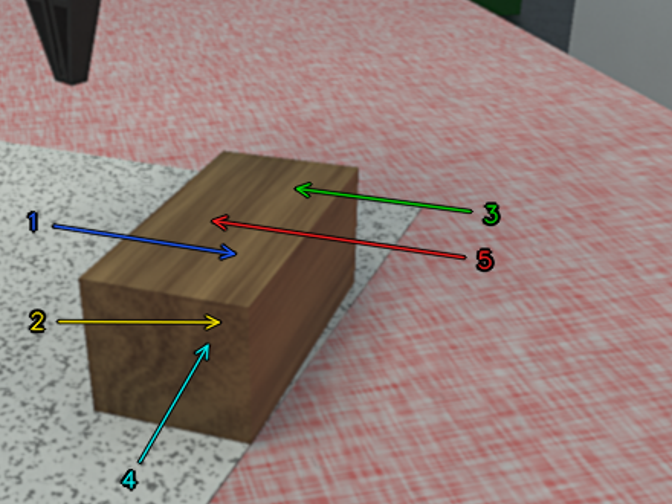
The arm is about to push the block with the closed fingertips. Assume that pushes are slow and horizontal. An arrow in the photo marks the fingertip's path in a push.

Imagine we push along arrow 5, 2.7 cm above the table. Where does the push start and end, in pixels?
From (464, 257) to (213, 221)

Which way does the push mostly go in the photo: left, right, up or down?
left

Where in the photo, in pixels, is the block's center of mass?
(235, 280)

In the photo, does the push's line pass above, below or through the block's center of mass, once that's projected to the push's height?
Above it

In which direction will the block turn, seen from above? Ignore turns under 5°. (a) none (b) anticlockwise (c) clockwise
b
